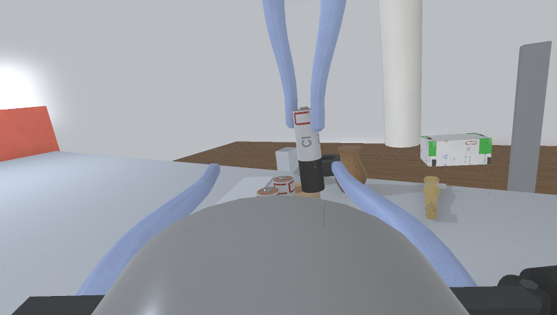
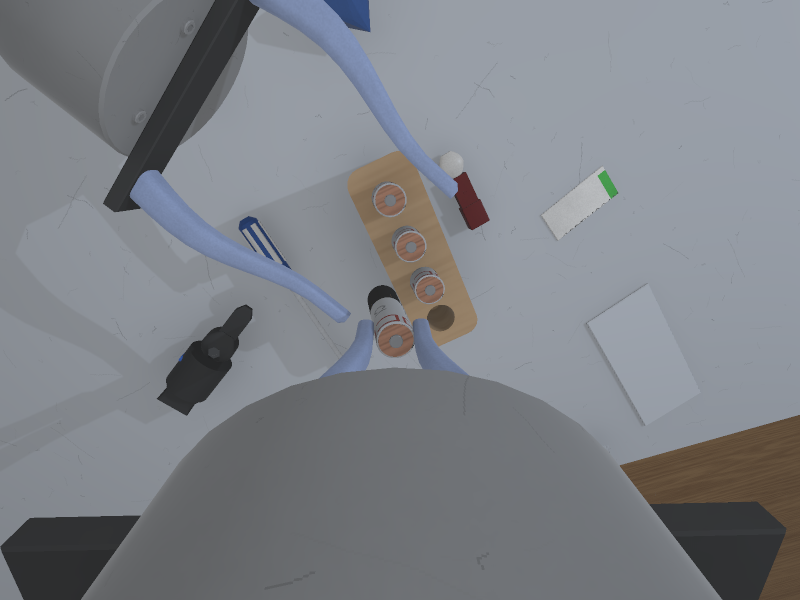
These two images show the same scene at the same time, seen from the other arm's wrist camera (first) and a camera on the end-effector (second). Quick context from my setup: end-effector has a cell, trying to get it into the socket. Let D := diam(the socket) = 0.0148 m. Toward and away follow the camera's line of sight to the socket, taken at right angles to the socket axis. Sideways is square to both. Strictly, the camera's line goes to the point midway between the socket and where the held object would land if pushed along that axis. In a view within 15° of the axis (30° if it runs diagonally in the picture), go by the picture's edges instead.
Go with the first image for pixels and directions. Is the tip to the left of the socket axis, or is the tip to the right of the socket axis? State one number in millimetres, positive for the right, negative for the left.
11.0
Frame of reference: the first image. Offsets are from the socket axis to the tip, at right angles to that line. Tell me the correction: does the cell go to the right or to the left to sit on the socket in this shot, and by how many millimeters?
To the left, 11.0 millimeters
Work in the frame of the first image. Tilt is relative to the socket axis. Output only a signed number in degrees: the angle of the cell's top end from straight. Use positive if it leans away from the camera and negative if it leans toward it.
2
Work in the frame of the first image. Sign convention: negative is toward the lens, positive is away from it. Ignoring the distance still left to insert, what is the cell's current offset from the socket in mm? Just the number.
-32.7
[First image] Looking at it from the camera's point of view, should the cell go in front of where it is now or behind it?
behind
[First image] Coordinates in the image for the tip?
(313, 189)
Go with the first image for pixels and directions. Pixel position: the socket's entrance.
(297, 189)
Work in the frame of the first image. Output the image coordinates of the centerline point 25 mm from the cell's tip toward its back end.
(308, 150)
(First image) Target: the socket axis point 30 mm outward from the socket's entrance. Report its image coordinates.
(293, 150)
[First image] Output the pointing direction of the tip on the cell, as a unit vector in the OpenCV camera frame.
[0.13, 0.97, 0.20]
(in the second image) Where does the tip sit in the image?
(382, 299)
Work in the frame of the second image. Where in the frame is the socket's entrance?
(440, 318)
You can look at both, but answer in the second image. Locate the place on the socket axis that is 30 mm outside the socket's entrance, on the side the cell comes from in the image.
(453, 340)
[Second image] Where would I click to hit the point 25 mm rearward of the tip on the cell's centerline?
(388, 317)
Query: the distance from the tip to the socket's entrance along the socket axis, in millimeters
11.4
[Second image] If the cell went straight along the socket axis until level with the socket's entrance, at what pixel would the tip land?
(381, 292)
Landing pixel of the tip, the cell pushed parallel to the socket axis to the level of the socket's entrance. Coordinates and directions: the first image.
(314, 206)
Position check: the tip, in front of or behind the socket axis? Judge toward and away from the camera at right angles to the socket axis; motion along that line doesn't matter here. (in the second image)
in front
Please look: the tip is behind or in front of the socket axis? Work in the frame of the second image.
in front
